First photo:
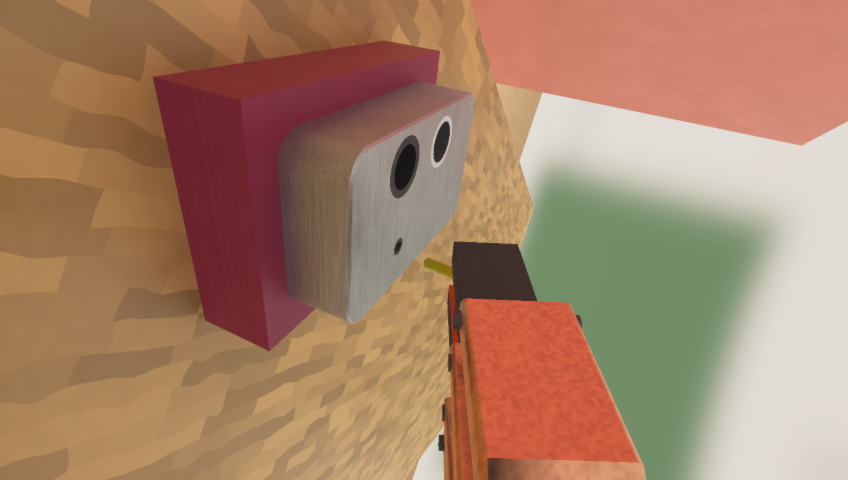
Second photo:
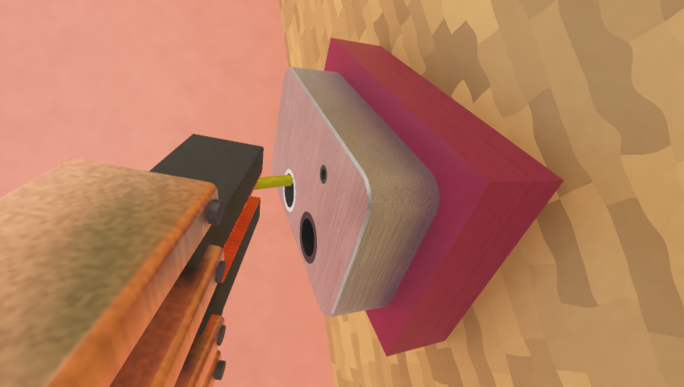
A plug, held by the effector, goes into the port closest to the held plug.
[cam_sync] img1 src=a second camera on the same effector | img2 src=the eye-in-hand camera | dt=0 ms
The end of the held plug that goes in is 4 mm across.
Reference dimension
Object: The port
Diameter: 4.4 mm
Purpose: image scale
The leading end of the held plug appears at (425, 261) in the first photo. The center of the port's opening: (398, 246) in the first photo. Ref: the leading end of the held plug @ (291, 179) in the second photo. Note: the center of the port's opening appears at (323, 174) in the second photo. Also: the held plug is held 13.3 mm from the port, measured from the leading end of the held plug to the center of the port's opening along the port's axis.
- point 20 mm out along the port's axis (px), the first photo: (445, 263)
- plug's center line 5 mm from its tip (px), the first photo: (437, 266)
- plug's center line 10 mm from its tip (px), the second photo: (263, 182)
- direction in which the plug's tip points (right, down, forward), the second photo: [0.88, -0.12, 0.47]
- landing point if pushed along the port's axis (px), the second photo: (326, 179)
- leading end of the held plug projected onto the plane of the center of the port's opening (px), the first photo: (394, 250)

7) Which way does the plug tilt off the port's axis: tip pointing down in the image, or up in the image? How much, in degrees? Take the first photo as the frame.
up, 2°

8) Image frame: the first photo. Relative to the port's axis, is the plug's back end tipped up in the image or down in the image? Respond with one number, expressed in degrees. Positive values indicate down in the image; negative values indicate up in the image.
2

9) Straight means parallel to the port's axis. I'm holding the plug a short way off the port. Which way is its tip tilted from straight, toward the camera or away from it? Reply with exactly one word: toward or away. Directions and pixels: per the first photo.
away

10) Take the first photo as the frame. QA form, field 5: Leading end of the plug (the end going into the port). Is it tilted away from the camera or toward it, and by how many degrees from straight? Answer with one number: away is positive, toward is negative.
6°

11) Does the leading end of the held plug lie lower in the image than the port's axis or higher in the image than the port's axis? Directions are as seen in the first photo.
lower

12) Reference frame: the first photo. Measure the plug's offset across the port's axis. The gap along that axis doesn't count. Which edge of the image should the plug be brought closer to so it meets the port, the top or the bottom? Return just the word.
top

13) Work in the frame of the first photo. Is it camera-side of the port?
Yes.

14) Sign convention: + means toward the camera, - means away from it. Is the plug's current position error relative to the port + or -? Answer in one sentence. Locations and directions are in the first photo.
The error is +.
